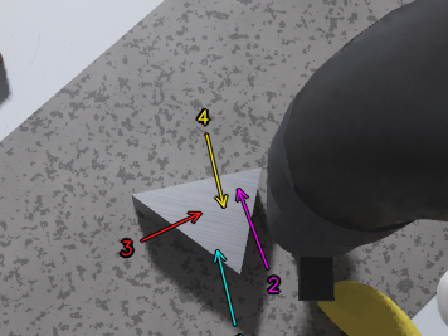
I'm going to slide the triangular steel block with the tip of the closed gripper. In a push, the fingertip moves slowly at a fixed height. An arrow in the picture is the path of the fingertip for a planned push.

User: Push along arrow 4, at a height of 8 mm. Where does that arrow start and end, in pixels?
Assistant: From (206, 134) to (223, 206)

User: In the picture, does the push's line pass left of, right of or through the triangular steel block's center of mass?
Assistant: Right of it

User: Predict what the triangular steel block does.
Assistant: It slides, and turns clockwise by about 20° (seen from above).
